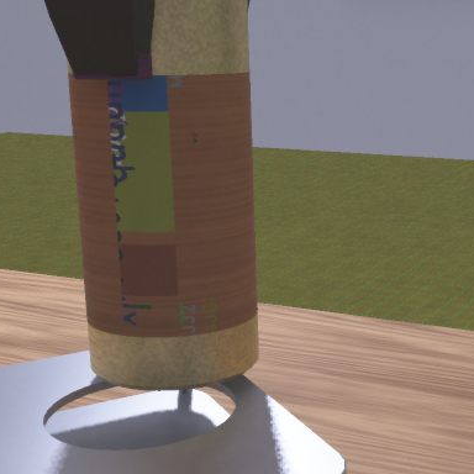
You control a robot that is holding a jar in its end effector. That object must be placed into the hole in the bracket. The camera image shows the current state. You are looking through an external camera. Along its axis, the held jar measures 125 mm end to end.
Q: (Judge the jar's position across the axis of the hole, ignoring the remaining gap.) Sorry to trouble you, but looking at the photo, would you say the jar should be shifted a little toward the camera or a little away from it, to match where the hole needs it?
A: toward

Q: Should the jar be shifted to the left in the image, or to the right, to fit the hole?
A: It should be shifted to the left.

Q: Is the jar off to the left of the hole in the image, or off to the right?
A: It's off to the right.

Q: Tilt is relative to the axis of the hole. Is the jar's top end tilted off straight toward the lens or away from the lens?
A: Away from the lens, 2 degrees.

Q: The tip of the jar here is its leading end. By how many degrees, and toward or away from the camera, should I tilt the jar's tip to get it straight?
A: 2 degrees, away from the camera.
